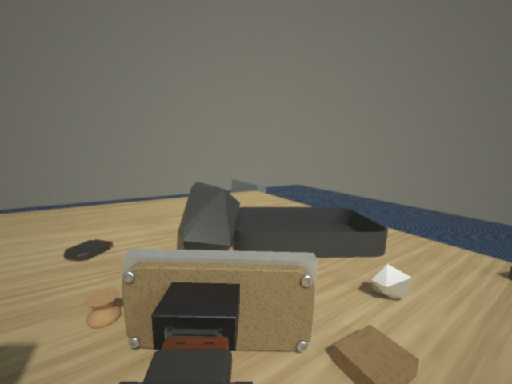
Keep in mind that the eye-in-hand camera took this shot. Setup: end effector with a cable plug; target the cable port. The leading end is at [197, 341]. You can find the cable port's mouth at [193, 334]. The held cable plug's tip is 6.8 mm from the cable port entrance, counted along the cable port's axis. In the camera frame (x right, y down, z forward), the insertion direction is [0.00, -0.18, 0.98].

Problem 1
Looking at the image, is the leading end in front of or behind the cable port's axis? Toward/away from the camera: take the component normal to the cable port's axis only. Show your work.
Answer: Leading end at [197, 341], cable port at [193, 334]
Gap along the axis ≈ 6.8 mm
Pushed straight in, it lands at [201, 329]
Its miss has a component of 6.5 px toward the viewer
Scale that way ≈ 1.93 px/mm
Offset = 6.5 / 1.93 = 3.4 mm
So: In front
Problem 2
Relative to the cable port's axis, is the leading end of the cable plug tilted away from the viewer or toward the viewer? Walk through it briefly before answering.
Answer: Leading end at [197, 341]
10 mm back along its center line: [191, 367]
If it were straight, that would be at [190, 363]
The difference has a component of 3.9 px away from the viewer
At about 2.23 px/mm, that's 3.9 / 2.23 = 1.7 mm
Its back end leans asin(1.7 / 10) = 10° that way, so its leading end points toward the viewer
So: Toward
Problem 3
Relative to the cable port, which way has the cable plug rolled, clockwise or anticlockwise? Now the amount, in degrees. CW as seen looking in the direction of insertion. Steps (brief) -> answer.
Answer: Across its leading end, its midline runs from [166, 342] to [228, 341]
Matched to the cable port, that would run from [166, 341] to [228, 342]
So it's rolled about 1° anticlockwise
So: 1° anticlockwise
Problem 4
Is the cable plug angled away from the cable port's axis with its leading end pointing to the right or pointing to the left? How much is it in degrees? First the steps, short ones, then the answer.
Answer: Leading end at [197, 341]
10 mm back along its center line: [191, 367]
If it were straight, that would be at [190, 363]
The difference has a component of 1.8 px to the right
At about 2.63 px/mm, that's 1.8 / 2.63 = 0.7 mm
Its back end leans asin(0.7 / 10) = 4° that way, so its leading end points to the left
So: 4° left
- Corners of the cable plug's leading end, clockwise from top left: [165, 336], [228, 336], [228, 346], [167, 347]
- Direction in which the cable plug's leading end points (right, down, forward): [-0.01, -0.36, 0.93]
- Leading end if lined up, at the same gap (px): [189, 346]
